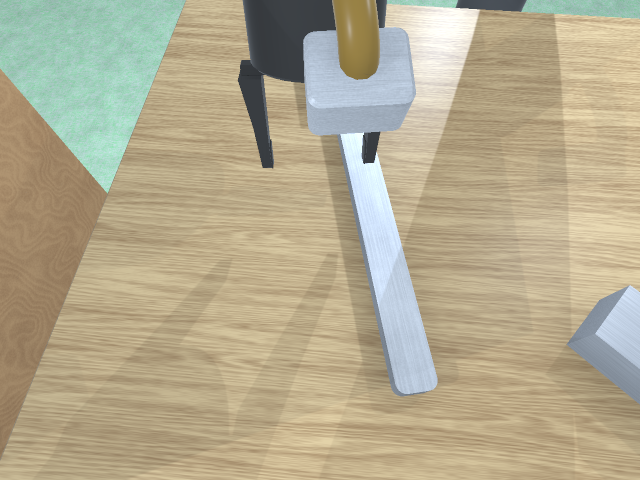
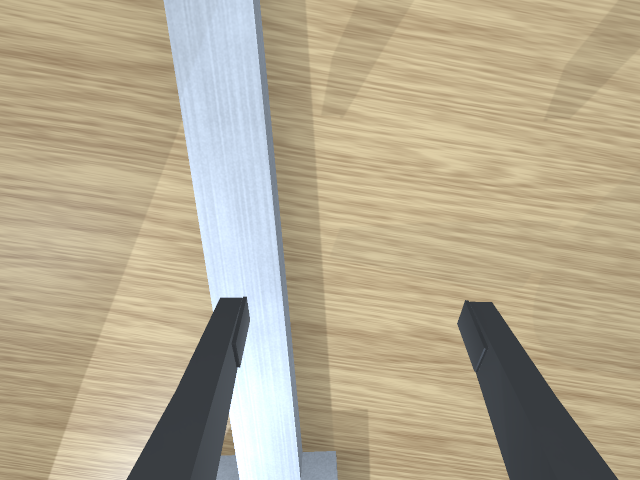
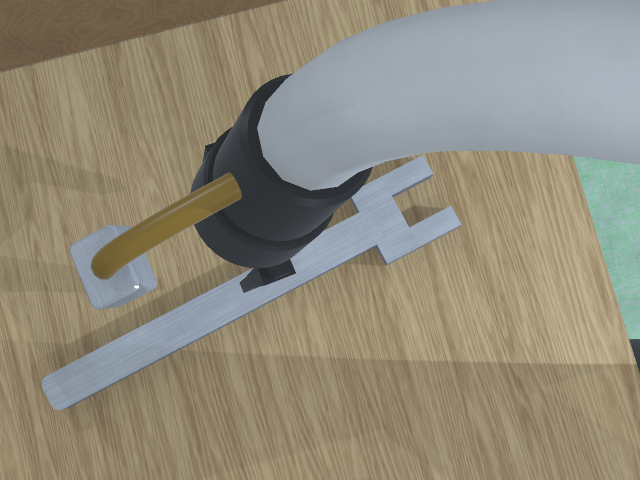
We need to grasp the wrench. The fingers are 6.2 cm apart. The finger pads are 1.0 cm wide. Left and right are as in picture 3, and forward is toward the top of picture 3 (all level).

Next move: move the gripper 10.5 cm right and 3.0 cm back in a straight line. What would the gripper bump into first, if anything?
Nothing
